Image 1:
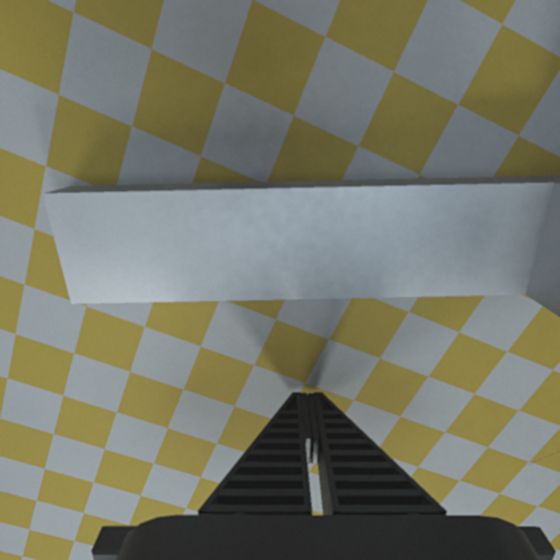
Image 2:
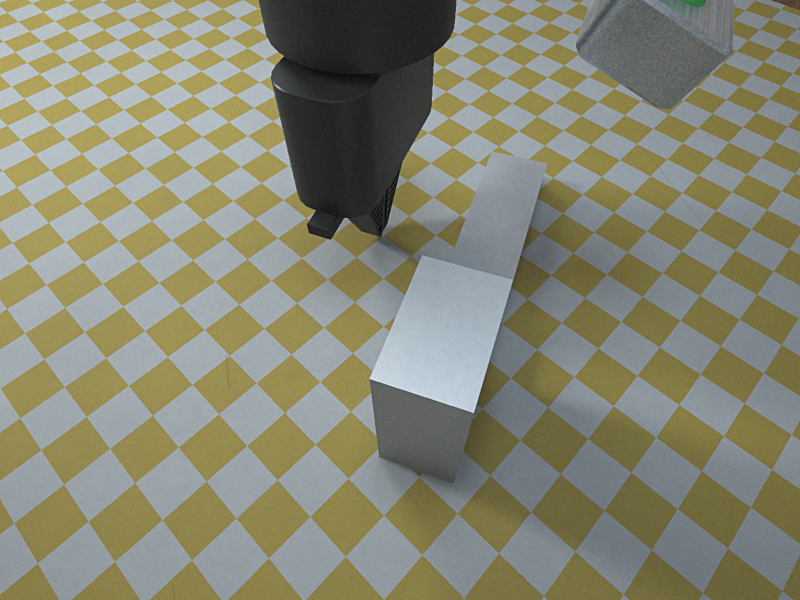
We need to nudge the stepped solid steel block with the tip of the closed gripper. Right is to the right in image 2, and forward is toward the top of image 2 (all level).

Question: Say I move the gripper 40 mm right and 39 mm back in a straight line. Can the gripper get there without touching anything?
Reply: No
